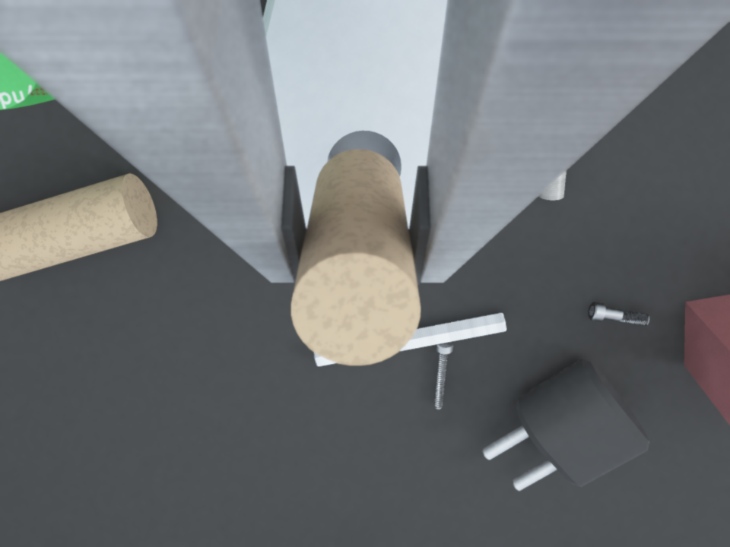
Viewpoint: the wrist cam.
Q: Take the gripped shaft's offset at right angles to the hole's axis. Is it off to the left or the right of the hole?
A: left
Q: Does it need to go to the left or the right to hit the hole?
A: right
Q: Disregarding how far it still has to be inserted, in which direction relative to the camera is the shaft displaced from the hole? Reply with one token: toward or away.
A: toward
